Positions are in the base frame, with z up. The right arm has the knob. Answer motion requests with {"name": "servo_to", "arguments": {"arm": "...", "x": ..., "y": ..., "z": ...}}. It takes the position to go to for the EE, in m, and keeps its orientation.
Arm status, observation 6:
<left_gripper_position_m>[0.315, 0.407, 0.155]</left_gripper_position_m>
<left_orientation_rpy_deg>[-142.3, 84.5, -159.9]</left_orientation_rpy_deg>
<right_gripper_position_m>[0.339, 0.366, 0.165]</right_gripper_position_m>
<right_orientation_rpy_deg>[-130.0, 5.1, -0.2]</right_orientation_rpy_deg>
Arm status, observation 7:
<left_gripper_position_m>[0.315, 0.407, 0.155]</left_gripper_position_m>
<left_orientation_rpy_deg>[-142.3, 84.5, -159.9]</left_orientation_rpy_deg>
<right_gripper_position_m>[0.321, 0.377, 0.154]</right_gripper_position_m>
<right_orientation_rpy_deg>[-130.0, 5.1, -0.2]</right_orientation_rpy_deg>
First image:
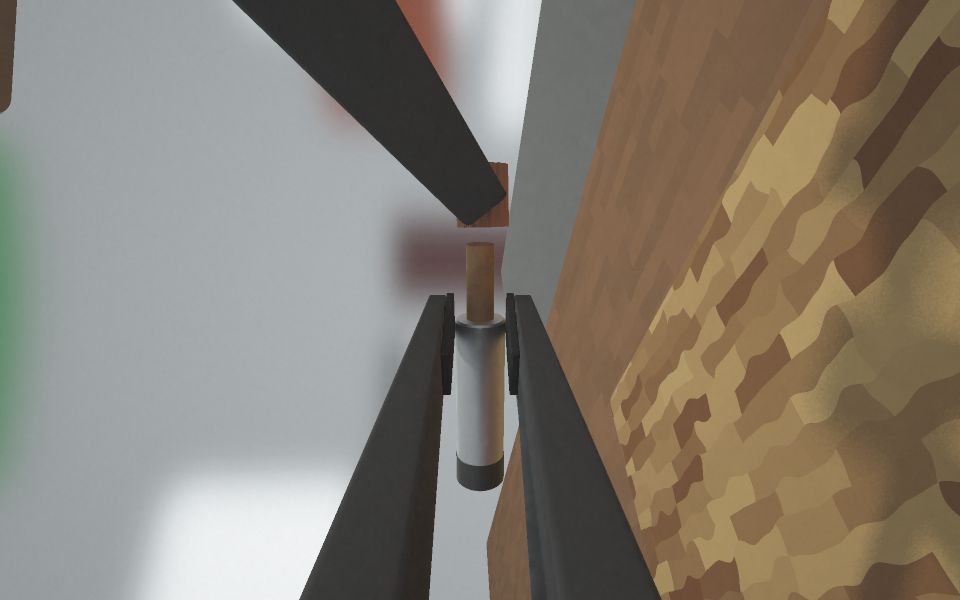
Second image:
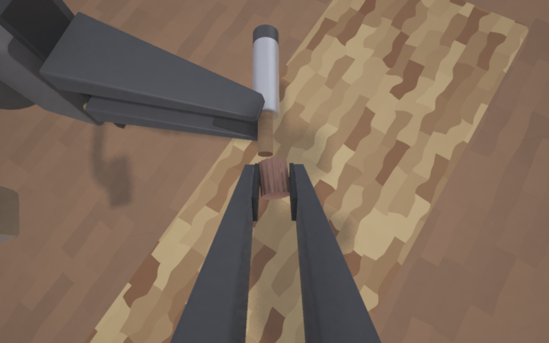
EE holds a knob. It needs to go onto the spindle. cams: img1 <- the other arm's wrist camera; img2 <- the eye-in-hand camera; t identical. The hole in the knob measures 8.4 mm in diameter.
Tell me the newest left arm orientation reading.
[-142.3, 84.5, -159.9]
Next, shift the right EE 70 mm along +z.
{"name": "servo_to", "arguments": {"arm": "right", "x": 0.321, "y": 0.377, "z": 0.224}}
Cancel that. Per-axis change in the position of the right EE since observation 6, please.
[-0.018, 0.011, -0.011]
